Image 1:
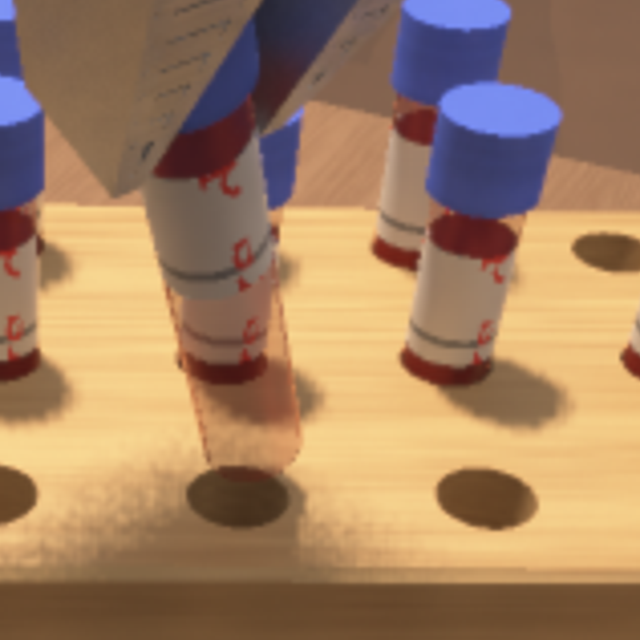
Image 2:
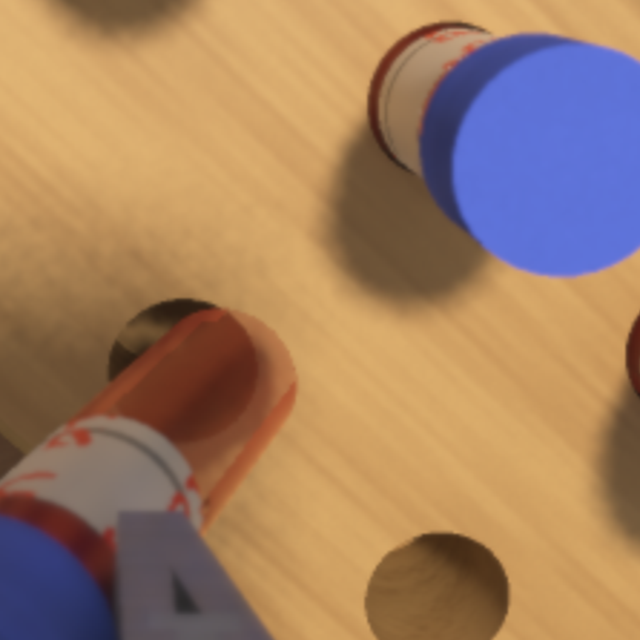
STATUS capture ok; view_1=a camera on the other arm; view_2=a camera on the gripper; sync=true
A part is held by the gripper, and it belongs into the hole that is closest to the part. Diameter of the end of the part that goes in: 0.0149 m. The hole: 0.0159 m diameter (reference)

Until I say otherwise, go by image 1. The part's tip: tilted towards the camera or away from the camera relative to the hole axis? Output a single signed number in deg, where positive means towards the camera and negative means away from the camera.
-16

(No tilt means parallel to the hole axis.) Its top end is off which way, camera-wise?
Toward the camera.

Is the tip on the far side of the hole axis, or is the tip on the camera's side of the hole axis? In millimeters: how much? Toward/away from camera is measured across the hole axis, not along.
Far side, 3.8 mm

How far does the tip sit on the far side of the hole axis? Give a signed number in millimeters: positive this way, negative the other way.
3.8

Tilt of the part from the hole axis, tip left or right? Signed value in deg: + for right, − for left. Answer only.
12

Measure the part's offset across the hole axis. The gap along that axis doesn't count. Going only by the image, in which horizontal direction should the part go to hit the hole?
Leftward
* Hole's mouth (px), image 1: [237, 496]
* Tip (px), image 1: [253, 447]
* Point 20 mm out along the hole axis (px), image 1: [249, 379]
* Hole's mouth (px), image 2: [182, 371]
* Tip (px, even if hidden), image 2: [226, 377]
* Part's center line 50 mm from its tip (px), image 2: [57, 565]
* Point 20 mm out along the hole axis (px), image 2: [198, 429]
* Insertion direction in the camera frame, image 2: [0.00, -0.26, 0.97]
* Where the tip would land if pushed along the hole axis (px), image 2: [221, 360]
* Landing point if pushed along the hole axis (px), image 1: [249, 482]
